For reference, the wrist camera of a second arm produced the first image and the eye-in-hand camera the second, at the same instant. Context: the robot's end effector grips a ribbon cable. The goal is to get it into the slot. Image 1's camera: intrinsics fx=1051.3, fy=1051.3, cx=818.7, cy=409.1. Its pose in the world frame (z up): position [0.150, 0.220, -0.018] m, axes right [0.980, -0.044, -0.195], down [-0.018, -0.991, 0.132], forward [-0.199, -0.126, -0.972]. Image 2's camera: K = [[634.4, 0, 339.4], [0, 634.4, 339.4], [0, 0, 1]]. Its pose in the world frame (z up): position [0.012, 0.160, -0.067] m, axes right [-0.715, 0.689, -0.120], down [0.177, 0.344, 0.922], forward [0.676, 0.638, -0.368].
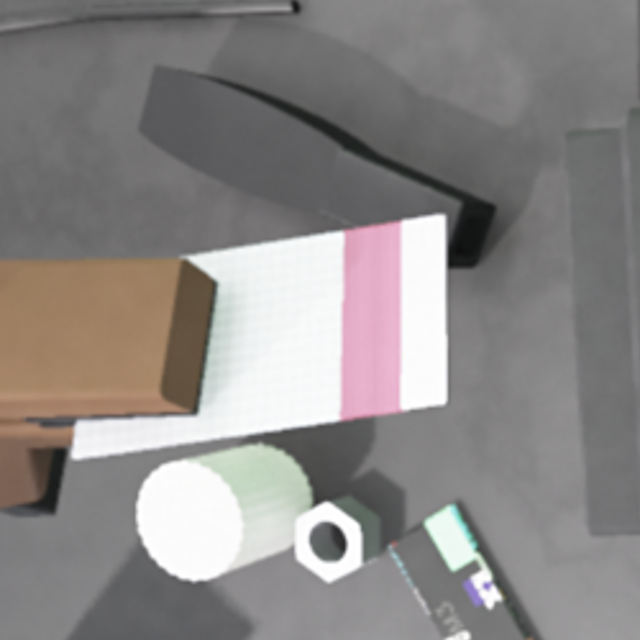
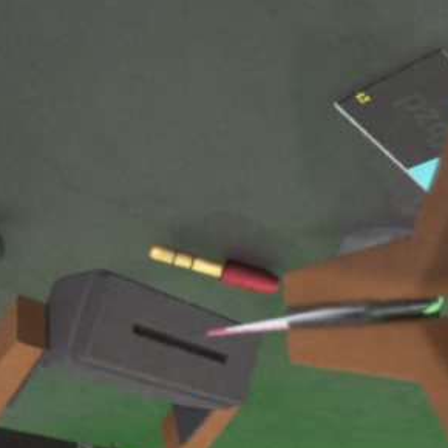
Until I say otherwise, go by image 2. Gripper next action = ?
Tilt the ribbon cable's tail end 3.4° down in the image and 5.1° away from the camera, pivoting on its tip. Twist it 21.9° clockwise, as seen from its tail end. Move the ribbon cable 2.0 mm down in the image and 4.1 mm toward the camera. Then guide it straight in.

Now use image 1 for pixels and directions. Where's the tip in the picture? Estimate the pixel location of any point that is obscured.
(445, 307)

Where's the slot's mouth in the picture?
(595, 335)

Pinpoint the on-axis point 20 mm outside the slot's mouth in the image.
(374, 345)

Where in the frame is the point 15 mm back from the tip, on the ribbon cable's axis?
(290, 331)

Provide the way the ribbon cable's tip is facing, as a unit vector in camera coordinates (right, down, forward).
[0.99, -0.14, -0.06]

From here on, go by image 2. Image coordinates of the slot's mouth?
(183, 344)

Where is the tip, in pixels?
(247, 330)

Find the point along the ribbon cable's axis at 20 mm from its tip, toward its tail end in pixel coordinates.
(314, 319)

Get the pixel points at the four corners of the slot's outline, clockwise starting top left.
(135, 321), (229, 354), (227, 363), (132, 332)

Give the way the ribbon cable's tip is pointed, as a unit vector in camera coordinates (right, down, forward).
[-0.61, 0.07, 0.79]

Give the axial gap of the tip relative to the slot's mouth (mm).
14.5

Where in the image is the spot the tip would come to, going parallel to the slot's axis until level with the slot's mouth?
(202, 332)

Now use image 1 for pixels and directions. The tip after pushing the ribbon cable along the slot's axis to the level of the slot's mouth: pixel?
(601, 300)

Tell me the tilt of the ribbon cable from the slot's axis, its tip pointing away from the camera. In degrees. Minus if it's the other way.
-1.4
